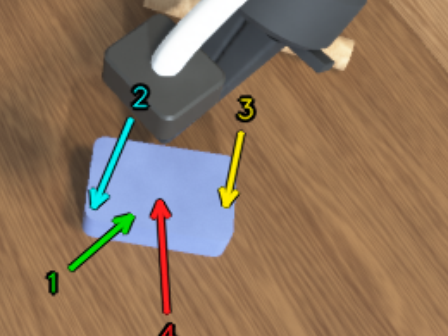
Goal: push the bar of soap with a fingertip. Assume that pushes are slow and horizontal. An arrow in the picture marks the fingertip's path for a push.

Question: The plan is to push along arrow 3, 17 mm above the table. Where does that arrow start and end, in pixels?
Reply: From (241, 133) to (226, 204)

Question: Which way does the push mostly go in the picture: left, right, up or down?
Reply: down

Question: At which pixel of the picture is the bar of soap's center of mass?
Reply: (158, 196)

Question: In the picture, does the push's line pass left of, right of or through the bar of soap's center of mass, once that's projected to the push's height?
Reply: Right of it

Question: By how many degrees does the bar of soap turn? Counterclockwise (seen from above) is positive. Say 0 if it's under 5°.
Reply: -21
